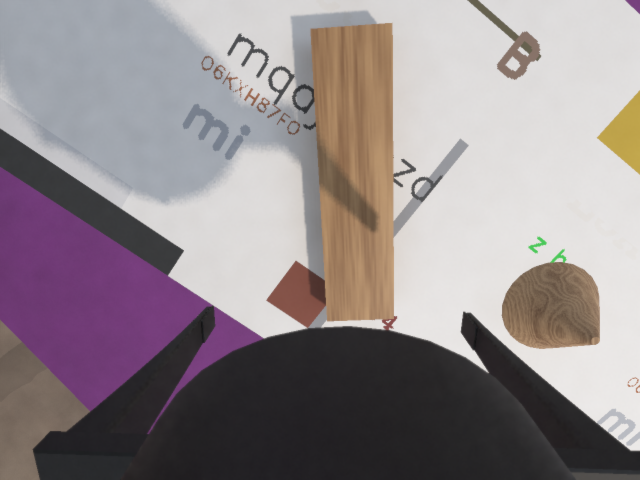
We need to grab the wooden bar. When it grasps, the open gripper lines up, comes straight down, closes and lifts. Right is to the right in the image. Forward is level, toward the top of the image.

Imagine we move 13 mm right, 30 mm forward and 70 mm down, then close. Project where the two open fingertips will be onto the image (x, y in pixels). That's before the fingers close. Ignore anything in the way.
[269, 215] and [448, 218]

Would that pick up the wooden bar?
Yes.

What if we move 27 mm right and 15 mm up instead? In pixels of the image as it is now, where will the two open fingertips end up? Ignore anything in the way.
[271, 334] and [547, 341]

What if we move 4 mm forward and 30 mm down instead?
[232, 280] and [441, 284]
